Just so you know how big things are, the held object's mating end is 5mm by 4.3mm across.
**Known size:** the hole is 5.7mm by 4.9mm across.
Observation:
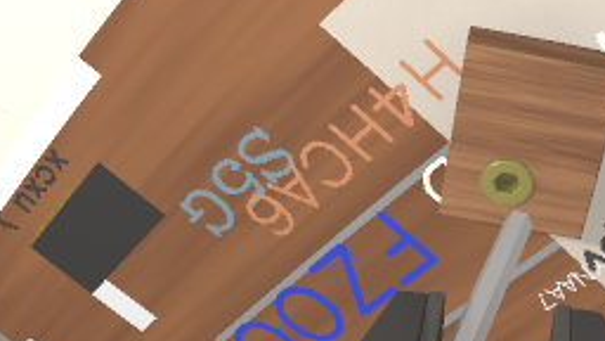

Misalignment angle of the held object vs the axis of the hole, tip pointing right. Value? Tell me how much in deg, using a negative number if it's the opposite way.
11
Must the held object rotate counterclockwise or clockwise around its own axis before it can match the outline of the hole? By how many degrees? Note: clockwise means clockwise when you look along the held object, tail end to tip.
Hard to tell from this view: somewhere between 22° clockwise and 7° counterclockwise. I'd look again from closer, or from another side.
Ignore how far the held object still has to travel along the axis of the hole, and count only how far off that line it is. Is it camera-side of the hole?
Yes.
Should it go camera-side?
No.
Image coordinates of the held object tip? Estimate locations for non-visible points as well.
(519, 221)
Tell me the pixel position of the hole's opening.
(506, 184)
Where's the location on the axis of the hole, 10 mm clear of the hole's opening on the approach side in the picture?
(503, 210)
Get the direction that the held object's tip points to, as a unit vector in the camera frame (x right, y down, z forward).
[0.30, -0.64, 0.70]
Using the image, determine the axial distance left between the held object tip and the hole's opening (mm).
38 mm
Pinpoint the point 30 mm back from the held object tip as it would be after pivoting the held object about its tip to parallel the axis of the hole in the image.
(509, 334)
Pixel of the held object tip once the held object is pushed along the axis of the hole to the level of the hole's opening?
(528, 117)
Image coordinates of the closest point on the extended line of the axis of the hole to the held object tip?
(493, 294)
